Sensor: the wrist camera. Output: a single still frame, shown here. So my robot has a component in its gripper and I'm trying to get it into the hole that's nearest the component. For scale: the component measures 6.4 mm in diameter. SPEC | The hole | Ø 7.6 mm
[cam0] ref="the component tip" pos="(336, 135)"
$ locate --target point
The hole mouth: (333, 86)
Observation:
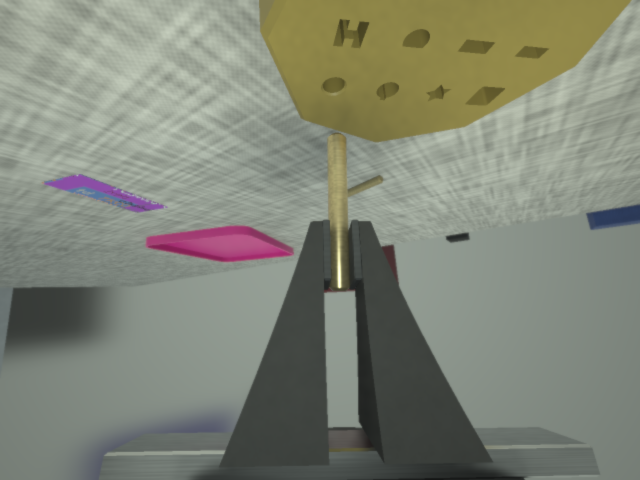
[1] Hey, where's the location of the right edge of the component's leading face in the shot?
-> (342, 135)

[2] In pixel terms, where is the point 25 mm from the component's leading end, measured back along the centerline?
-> (338, 208)

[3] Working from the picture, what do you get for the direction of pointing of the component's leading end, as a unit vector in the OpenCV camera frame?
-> [-0.01, -0.99, 0.15]

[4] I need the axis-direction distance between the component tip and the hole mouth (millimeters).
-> 18.6

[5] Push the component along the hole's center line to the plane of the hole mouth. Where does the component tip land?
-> (332, 87)

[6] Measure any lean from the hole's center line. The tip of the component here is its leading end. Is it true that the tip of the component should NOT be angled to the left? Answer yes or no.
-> no

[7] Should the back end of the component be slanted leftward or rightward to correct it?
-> It should be slanted rightward.

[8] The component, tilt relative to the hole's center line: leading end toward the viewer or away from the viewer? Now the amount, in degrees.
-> 3° toward
